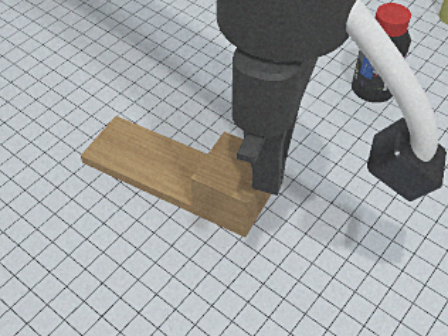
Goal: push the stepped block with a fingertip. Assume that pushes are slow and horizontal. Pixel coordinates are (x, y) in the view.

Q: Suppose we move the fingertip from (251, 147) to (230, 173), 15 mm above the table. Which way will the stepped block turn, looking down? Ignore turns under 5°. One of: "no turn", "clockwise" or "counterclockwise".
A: clockwise
